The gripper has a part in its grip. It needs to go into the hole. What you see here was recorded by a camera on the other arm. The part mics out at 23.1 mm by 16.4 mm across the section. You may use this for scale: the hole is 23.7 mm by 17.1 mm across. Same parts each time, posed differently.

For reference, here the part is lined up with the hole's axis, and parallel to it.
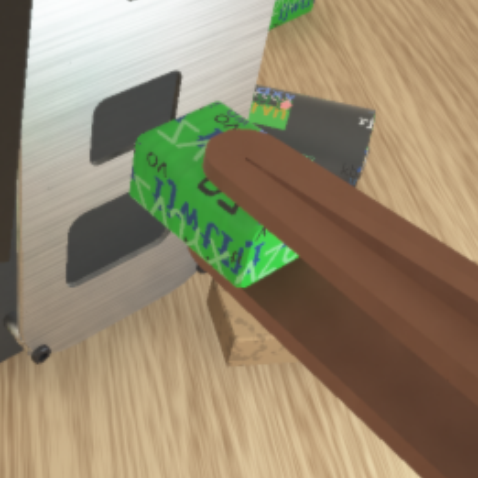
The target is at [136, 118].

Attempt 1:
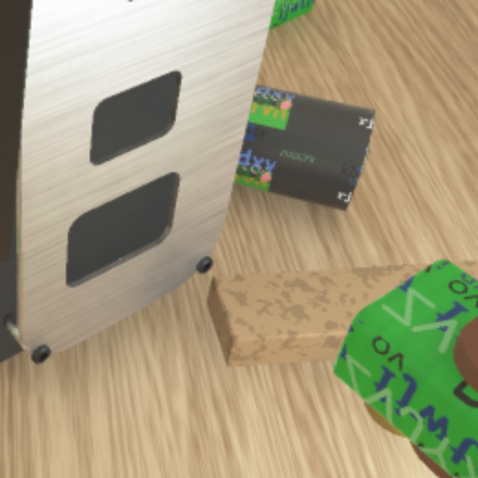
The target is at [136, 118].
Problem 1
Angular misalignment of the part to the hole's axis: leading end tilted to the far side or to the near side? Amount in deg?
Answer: 0 degrees

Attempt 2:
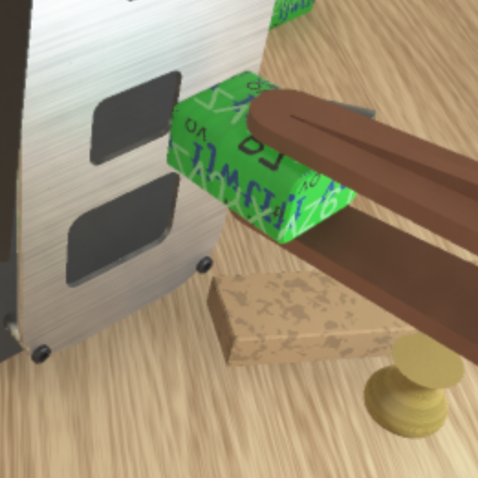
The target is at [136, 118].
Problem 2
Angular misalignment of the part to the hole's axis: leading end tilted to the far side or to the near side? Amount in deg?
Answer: Near side, 1 degree

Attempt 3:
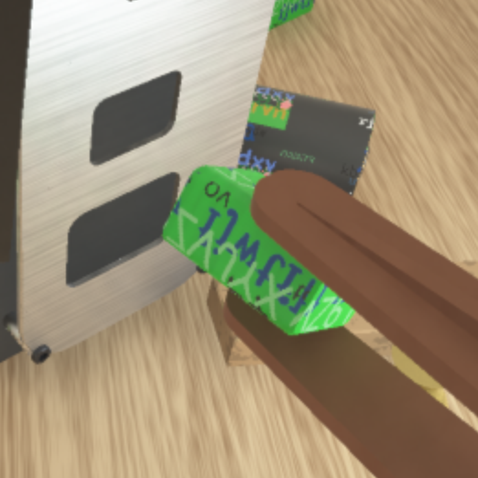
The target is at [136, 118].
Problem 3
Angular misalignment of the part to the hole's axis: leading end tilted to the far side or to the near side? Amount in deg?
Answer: 0 degrees

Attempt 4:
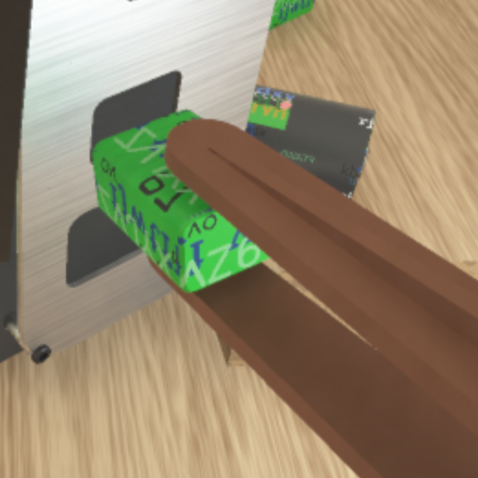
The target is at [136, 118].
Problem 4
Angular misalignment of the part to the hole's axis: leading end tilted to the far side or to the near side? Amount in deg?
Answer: Far side, 14 degrees

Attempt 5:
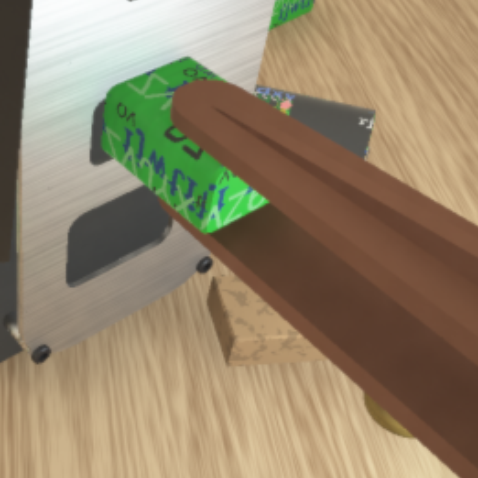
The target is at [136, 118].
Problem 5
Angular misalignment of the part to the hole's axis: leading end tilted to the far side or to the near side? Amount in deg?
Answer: 0 degrees

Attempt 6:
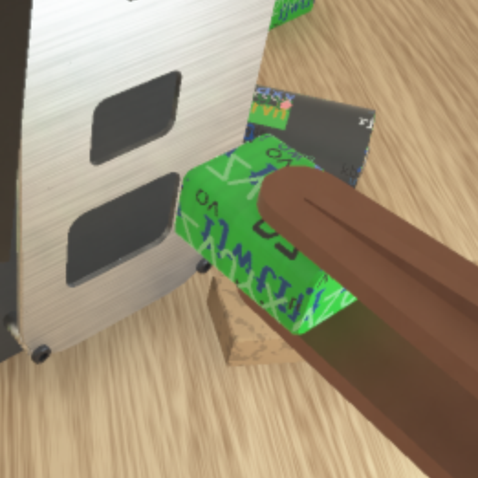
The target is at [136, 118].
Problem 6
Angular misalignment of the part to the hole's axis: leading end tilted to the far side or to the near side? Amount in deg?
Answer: 0 degrees

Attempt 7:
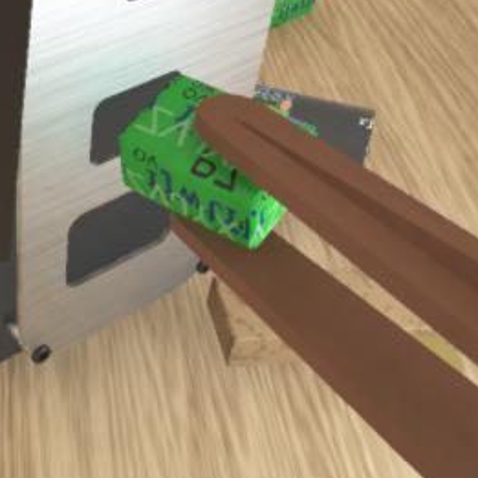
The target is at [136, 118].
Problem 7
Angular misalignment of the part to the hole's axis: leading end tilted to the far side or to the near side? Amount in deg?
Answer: Near side, 8 degrees
